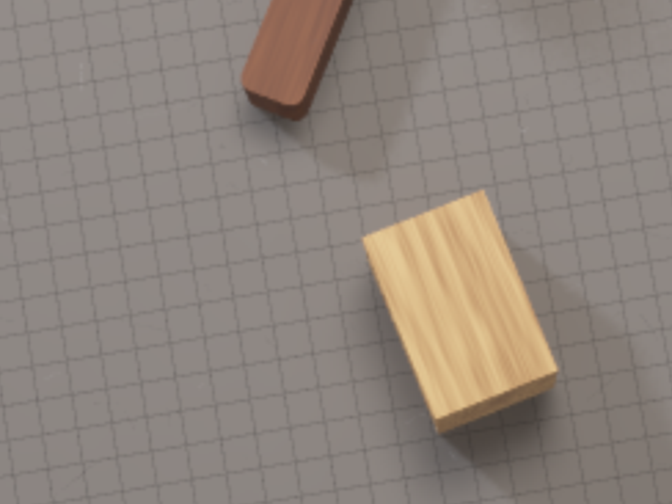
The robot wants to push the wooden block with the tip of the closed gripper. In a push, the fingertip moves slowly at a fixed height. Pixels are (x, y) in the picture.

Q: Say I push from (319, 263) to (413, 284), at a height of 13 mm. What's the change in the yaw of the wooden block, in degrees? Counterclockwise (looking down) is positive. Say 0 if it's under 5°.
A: -16
